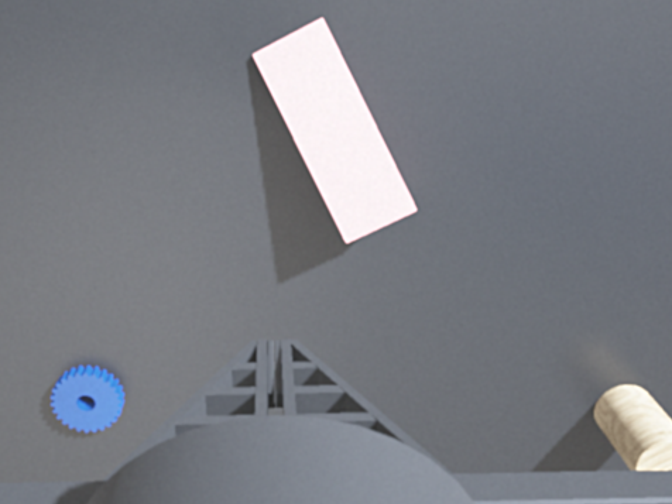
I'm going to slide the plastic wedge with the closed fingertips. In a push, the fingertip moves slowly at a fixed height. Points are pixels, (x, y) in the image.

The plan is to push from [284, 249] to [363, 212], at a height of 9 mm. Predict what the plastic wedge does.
It slides, and turns counterclockwise by about 25° (seen from above).
